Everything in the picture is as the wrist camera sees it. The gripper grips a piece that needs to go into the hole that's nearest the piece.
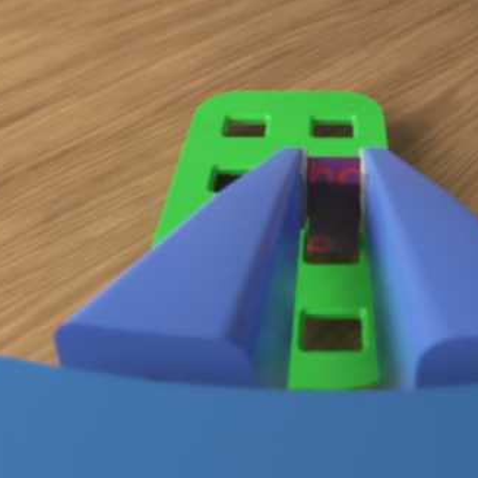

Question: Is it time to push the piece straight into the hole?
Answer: Yes. It's lined up and straight, so slide it straight in.
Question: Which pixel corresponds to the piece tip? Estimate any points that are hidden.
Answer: [333, 240]
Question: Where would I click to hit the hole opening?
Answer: [333, 245]
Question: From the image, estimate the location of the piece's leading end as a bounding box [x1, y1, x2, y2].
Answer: [311, 228, 356, 252]
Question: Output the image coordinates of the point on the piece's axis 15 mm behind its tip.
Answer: [333, 204]
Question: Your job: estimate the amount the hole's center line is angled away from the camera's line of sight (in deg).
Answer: 41
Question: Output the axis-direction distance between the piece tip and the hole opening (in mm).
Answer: 1.9
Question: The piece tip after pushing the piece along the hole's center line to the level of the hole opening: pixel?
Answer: [333, 244]
